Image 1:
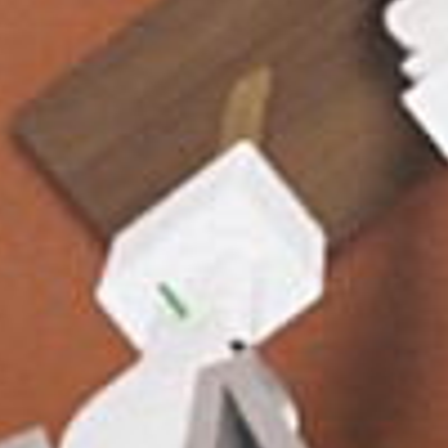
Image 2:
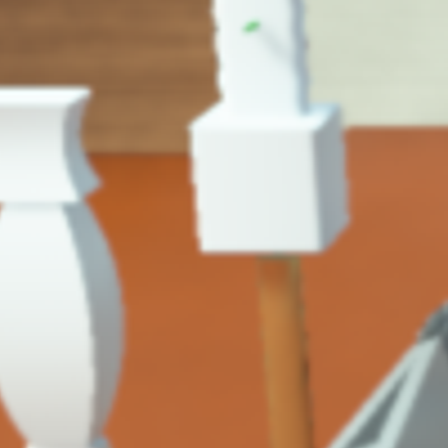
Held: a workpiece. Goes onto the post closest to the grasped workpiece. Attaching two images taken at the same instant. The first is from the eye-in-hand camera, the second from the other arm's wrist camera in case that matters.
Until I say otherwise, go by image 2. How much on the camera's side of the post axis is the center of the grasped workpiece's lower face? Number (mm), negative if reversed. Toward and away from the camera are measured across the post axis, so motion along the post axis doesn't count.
0
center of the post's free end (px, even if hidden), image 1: (221, 232)
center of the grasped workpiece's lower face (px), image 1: (219, 240)
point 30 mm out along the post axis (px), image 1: (200, 342)
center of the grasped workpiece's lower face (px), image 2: (276, 237)
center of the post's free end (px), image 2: (278, 256)
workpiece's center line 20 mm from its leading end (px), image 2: (264, 66)
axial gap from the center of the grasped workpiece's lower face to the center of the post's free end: 2 mm
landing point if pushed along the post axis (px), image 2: (278, 256)
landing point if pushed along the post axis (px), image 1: (221, 233)
